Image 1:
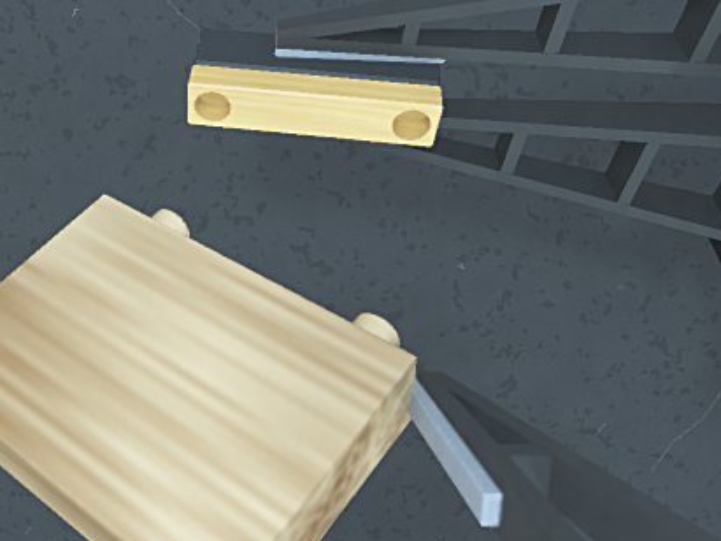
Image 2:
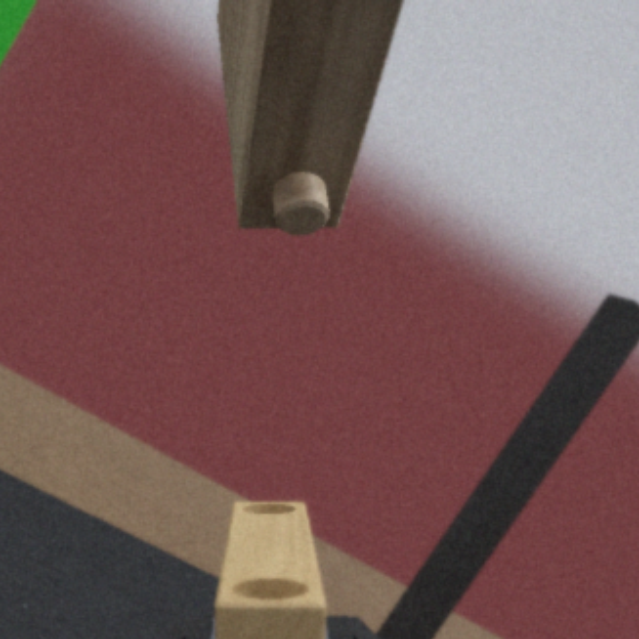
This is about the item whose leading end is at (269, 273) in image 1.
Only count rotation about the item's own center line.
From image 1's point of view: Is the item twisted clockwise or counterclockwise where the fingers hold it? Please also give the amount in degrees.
12 deg counterclockwise
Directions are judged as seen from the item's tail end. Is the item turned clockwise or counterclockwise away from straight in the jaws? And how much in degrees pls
12 deg counterclockwise
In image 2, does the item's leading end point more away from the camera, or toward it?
toward
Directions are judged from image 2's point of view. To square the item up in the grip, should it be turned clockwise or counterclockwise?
counterclockwise
